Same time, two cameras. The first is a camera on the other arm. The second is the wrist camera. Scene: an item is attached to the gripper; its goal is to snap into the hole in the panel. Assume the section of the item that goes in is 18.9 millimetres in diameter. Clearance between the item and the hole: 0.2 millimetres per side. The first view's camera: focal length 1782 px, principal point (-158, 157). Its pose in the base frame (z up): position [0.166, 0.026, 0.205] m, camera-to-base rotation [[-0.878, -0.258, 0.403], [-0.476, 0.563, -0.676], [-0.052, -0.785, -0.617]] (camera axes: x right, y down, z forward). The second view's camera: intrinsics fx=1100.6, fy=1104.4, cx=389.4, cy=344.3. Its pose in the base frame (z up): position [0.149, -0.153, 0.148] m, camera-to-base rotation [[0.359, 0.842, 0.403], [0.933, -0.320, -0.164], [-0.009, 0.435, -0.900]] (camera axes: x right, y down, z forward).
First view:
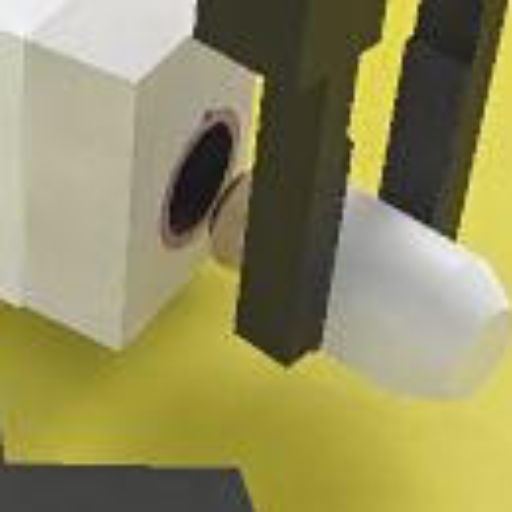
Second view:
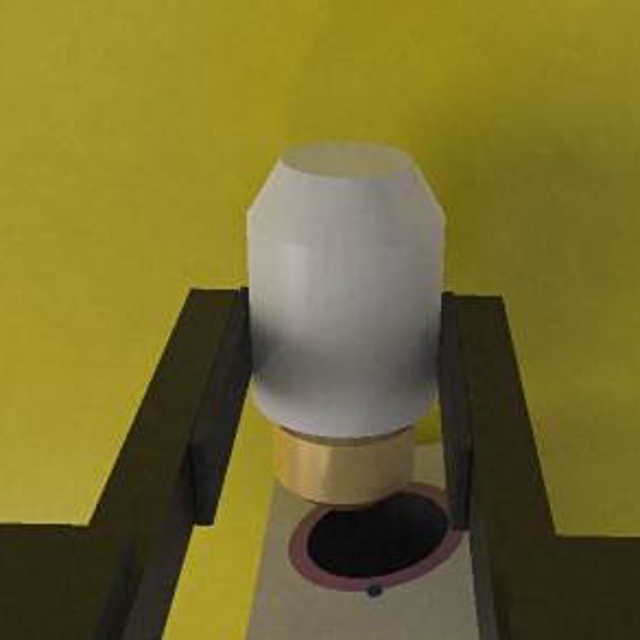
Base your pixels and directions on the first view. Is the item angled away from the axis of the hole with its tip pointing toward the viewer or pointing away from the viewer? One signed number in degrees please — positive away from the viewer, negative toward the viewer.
8
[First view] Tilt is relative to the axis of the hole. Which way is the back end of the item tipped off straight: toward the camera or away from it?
The back end is tipped toward the camera.
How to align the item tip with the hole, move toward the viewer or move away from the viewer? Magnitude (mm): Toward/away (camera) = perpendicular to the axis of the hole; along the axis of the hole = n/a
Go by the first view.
toward, 6.4 mm
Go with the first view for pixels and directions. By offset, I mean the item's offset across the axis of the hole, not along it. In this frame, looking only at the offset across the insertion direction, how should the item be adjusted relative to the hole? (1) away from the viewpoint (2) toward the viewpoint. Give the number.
2
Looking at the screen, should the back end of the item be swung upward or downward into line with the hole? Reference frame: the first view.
upward
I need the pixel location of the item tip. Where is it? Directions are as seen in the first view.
(237, 205)
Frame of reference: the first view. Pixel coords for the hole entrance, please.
(200, 179)
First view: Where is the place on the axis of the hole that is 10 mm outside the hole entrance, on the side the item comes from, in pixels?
(258, 203)
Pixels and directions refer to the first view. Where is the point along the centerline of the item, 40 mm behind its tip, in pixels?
(452, 338)
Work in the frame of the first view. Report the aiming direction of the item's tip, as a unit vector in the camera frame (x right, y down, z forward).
[-0.63, -0.46, 0.63]
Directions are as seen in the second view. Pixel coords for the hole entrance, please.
(377, 532)
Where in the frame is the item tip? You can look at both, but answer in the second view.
(344, 482)
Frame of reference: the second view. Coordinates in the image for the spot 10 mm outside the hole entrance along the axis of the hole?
(362, 469)
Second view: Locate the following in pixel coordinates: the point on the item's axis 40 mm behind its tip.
(346, 198)
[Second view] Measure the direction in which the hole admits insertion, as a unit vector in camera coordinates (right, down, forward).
[0.18, 0.89, 0.43]
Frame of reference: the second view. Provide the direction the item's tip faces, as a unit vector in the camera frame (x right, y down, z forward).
[-0.02, 0.90, 0.43]
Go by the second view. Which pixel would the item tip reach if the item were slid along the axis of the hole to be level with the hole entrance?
(351, 512)
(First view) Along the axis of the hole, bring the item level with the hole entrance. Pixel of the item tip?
(210, 194)
